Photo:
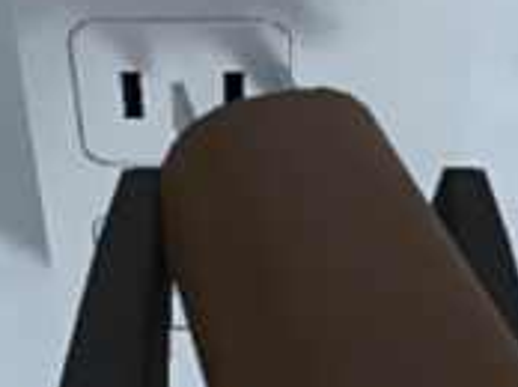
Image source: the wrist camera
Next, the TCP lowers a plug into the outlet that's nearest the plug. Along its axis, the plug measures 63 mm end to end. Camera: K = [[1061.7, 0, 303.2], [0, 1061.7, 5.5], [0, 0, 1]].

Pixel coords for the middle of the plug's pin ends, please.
x=228, y=92
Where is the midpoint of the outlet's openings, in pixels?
x=183, y=95
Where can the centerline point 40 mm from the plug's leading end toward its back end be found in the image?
x=335, y=332
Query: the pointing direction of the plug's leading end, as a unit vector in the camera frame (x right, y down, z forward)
[-0.30, -0.48, 0.82]
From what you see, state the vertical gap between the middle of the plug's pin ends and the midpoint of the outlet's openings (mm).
2.2 mm
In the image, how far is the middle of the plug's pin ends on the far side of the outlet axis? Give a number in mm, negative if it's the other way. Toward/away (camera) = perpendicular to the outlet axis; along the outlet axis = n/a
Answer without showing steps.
-2.9
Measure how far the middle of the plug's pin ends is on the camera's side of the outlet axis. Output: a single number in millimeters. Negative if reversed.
2.9
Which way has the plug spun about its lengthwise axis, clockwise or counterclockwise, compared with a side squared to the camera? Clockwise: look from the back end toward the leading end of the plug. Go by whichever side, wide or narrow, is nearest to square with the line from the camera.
Clockwise
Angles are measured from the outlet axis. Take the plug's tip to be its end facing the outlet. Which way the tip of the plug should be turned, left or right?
It should be turned to the right.
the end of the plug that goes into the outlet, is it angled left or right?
left
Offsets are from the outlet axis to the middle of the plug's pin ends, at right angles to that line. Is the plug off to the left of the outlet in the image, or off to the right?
It's off to the right.
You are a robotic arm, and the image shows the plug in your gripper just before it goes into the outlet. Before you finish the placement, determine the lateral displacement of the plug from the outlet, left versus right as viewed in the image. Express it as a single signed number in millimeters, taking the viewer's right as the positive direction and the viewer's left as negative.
+5.5 mm
